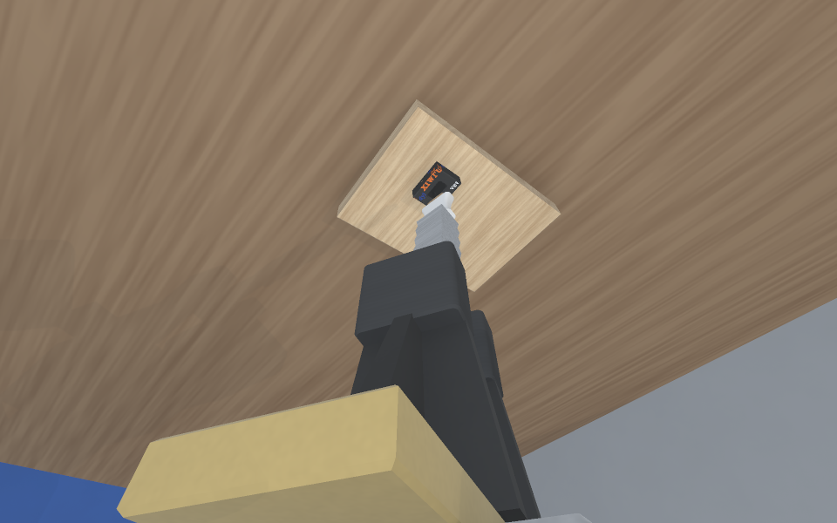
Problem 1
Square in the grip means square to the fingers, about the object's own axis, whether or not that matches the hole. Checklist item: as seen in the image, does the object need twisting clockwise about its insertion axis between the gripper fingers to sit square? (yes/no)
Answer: Yes
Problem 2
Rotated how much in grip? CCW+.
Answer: +18°
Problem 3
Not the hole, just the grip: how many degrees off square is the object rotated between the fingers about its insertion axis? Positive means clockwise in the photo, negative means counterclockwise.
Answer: -18°
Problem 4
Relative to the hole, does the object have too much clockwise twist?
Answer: Yes.
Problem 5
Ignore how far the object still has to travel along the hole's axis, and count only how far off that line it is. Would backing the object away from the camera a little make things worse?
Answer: No
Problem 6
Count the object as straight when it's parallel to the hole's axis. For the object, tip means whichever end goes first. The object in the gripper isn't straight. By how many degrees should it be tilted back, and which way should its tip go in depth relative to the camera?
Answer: 10°, tip toward the camera
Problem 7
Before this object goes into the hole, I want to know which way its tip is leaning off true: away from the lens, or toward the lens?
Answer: Away from the lens
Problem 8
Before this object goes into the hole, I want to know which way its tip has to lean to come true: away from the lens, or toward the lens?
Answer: Toward the lens
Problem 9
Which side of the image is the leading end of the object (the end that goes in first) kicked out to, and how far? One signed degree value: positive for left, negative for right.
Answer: -4°
